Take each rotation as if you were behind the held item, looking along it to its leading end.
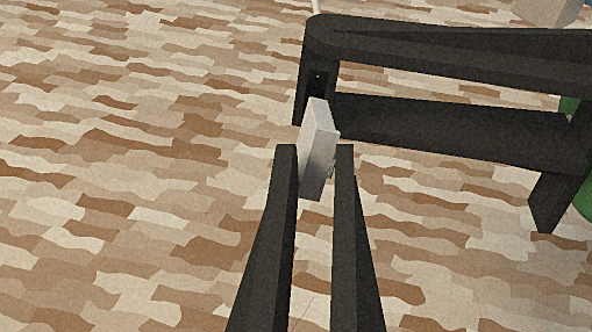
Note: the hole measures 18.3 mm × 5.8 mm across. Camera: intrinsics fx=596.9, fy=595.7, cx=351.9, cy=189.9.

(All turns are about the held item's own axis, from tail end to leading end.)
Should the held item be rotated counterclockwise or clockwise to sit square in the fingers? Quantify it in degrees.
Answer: 16.7 degrees counterclockwise
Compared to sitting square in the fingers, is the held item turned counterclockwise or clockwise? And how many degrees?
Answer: 16.7 degrees clockwise
